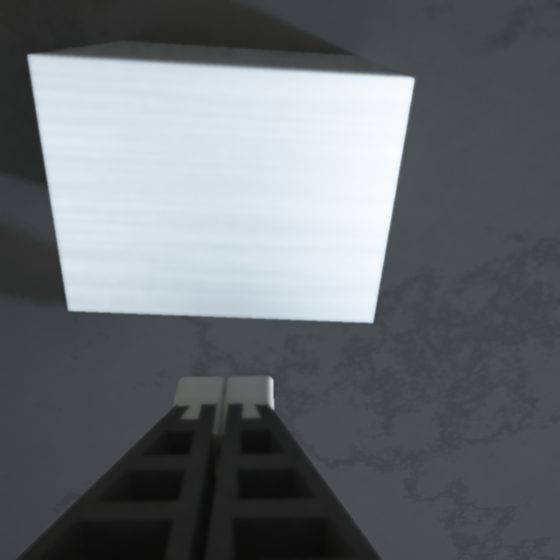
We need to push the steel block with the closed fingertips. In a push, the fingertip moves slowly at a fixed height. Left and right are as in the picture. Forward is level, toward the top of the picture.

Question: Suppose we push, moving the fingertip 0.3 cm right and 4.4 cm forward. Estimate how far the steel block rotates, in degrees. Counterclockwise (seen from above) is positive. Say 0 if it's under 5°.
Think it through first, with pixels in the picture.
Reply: The push goes from [227, 398] to [232, 207].
In the picture, it goes mostly up.
The center of mass is at [233, 165]. Projected to the push's height, it's at [230, 178].
The push's line passes through the center of mass.
Pushing up, through the center of mass, slides it with almost no turn.
Answer: 0

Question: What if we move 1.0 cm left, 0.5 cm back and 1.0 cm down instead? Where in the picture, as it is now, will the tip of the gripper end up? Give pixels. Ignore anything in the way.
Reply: [188, 387]

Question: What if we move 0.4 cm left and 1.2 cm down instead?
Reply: [214, 364]

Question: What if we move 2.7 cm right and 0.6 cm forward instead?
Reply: [349, 376]
